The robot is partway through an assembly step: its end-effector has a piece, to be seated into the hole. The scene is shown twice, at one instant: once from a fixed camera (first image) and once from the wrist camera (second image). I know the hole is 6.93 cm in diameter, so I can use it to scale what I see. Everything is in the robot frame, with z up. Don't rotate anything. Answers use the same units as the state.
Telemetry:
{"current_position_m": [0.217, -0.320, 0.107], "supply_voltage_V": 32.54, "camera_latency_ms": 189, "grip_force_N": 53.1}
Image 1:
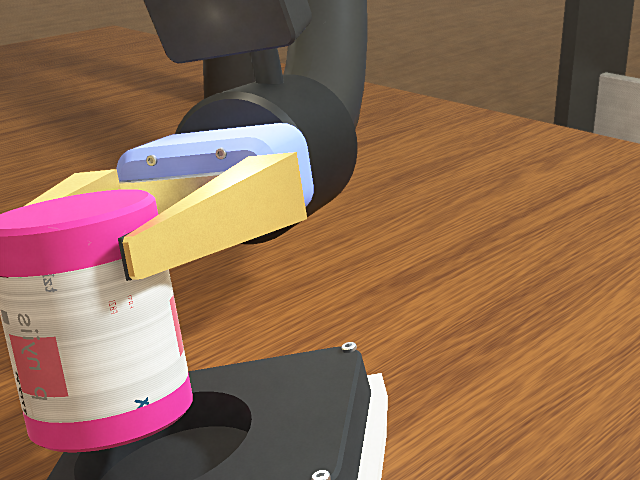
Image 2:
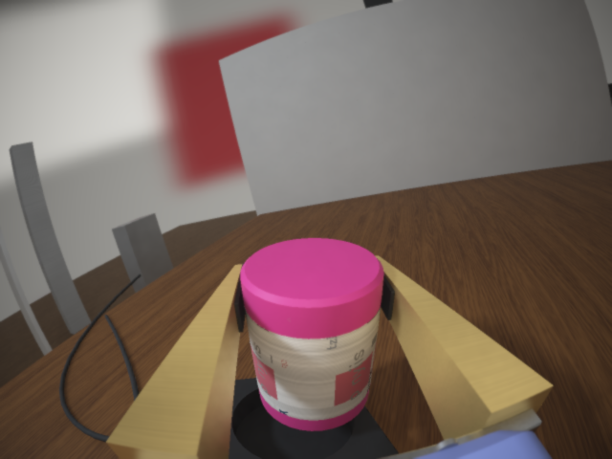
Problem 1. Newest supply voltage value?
32.54 V

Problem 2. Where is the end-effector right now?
[0.217, -0.320, 0.107]

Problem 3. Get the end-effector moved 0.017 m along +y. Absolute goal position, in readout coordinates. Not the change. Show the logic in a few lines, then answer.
Now at [0.217, -0.320, 0.107]
Move by [0.000, 0.017, 0.000]
x: 0.217 + 0.000 = 0.217
y: -0.320 + 0.017 = -0.303
z: 0.107 + 0.000 = 0.107
=> [0.217, -0.303, 0.107]
